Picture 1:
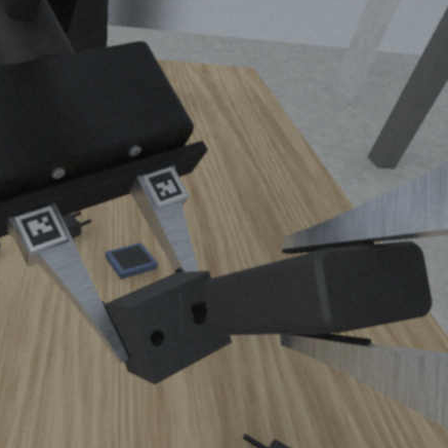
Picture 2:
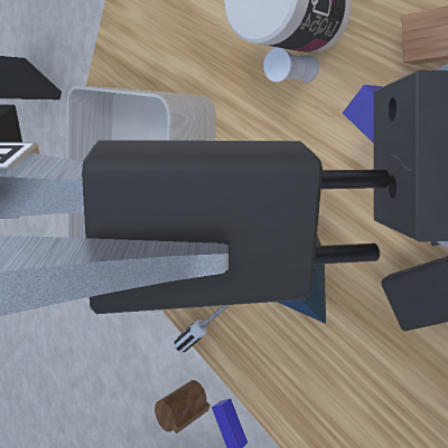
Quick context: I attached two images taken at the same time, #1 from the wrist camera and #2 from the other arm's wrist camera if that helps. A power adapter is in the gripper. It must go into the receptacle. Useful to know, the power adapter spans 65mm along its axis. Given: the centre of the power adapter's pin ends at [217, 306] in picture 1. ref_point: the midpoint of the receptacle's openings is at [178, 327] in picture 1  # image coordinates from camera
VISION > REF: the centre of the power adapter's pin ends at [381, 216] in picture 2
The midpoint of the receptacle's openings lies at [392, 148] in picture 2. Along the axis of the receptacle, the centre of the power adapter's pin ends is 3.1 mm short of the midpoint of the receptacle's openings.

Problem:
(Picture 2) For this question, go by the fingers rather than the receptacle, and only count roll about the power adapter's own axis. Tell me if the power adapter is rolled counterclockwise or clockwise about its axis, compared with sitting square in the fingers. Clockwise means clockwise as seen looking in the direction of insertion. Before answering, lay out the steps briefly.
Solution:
Across its tip, its midline runs from [376, 259] to [387, 170]
Square in the fingers, that would run from [373, 256] to [390, 172]
So it's rolled about 7° counterclockwise
Final answer: counterclockwise

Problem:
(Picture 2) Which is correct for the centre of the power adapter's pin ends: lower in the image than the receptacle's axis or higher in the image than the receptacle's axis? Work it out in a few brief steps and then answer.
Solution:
Tip at [381, 216], receptacle at [392, 148]
Gap along the axis ≈ 3.1 mm
Pushed straight in, it lands at [394, 216]
Its miss has a component of 68.1 px down in the image
Scale that way ≈ 4.13 px/mm
Offset = 68.1 / 4.13 = 16.5 mm
Final answer: lower

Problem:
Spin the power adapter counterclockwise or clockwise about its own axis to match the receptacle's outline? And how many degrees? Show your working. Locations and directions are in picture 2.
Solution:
Across its tip, its midline runs from [376, 259] to [387, 170]
Matched to the receptacle, that would run from [382, 264] to [381, 168]
So it's rolled about 16° clockwise
Final answer: 16° counterclockwise

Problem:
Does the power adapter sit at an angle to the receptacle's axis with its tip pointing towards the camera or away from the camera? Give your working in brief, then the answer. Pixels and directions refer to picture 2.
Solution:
If it were straight, the power adapter would be seen about 72° from end-on
It's seen about 64° from end-on
Its back end leans 72 - 64 = 8° towards the camera, so its tip points away from the camera
Final answer: away

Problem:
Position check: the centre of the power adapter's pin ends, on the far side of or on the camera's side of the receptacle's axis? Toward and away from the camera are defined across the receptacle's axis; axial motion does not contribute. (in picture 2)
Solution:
camera's side
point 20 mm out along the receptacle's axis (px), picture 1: [211, 333]
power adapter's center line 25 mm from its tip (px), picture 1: [261, 300]
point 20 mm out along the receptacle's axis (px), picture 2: [311, 148]
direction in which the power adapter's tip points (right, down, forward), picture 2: [0.98, 0.00, 0.20]
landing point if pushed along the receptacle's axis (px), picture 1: [212, 305]
